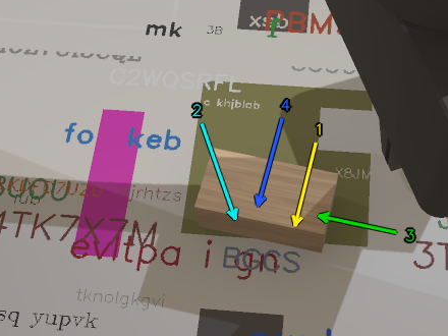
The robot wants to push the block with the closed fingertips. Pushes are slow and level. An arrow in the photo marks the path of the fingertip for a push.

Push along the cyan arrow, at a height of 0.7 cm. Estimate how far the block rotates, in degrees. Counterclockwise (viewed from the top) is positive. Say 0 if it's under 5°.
47

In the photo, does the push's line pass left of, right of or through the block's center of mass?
Left of it

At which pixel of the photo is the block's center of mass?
[267, 200]

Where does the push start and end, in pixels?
From [202, 124] to [235, 218]
